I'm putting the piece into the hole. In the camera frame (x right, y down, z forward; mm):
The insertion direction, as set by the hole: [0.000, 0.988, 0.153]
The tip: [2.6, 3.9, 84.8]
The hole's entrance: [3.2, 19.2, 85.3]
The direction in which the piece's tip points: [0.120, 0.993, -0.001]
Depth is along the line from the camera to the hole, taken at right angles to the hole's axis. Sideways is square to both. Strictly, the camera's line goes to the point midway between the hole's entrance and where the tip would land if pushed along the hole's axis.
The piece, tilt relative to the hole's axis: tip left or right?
Right

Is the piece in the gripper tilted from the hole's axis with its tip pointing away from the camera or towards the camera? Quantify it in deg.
Towards, 9°

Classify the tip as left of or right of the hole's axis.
Left

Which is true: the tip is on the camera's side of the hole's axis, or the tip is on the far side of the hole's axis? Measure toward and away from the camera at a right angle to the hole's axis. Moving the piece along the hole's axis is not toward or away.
Far side
